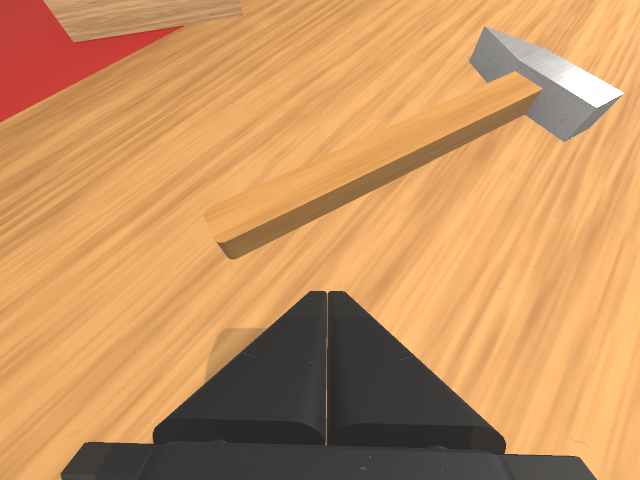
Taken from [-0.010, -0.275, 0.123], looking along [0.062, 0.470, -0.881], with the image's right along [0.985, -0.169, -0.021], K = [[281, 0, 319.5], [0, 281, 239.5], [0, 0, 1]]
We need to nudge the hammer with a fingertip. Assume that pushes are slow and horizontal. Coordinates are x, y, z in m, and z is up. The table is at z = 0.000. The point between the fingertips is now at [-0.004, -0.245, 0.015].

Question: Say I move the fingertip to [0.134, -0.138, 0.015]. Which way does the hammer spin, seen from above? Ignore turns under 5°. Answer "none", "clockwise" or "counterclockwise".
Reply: clockwise
